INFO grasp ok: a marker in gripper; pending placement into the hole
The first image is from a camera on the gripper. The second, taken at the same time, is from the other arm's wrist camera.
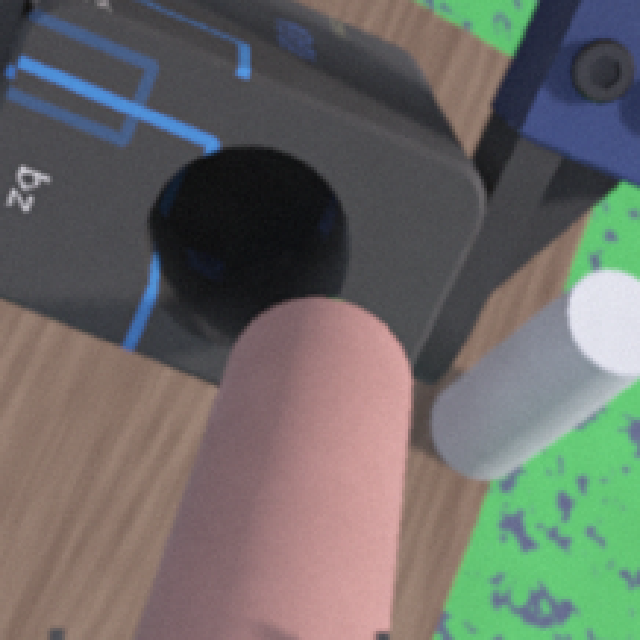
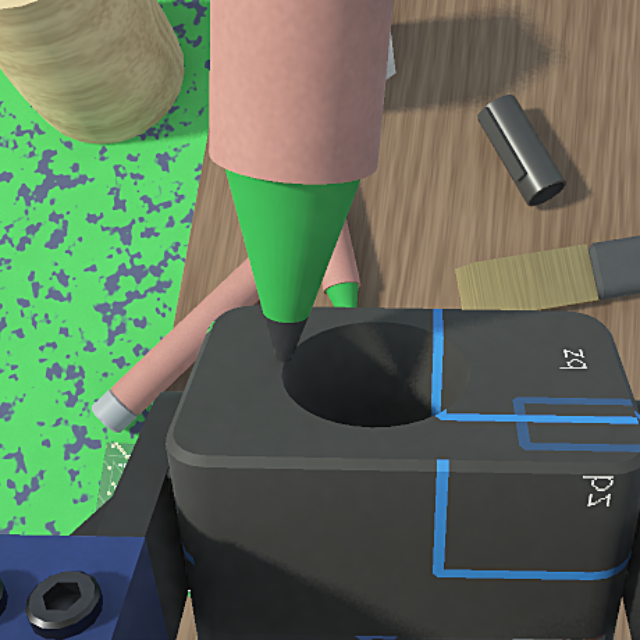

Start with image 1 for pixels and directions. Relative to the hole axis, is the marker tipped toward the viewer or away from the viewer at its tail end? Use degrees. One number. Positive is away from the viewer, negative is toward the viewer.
2

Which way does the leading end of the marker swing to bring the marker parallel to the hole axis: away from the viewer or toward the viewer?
Away

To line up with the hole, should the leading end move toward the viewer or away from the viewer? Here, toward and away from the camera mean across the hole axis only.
Toward

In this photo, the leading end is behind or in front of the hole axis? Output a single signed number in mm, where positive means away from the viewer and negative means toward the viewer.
6.2

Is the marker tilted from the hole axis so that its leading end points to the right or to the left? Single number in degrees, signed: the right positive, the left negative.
7

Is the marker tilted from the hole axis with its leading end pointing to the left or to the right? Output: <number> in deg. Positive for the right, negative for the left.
7

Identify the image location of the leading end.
(336, 303)

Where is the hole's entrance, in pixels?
(246, 249)

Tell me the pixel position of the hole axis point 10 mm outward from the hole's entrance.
(247, 278)

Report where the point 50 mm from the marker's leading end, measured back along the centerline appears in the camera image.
(286, 531)

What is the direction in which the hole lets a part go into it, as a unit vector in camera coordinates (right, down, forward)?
[0.01, -0.42, 0.91]

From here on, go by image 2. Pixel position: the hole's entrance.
(376, 369)

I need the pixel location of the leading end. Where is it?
(283, 358)

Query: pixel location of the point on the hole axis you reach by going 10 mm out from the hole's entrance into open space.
(375, 286)

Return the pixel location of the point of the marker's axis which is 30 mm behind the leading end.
(299, 71)

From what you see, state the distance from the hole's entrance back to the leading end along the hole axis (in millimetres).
0.3 mm

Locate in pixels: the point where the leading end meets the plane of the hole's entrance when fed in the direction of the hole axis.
(284, 360)

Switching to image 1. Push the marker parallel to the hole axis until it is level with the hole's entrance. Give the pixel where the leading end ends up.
(335, 302)

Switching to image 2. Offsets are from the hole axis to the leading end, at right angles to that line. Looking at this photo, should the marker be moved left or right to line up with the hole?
It should be moved right.

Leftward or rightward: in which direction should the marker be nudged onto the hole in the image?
Rightward

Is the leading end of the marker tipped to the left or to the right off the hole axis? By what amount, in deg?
Left, 6°

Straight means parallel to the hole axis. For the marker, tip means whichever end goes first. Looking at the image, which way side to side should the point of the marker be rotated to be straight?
Right

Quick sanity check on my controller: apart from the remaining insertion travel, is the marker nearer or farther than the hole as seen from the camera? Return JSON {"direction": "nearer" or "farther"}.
{"direction": "farther"}
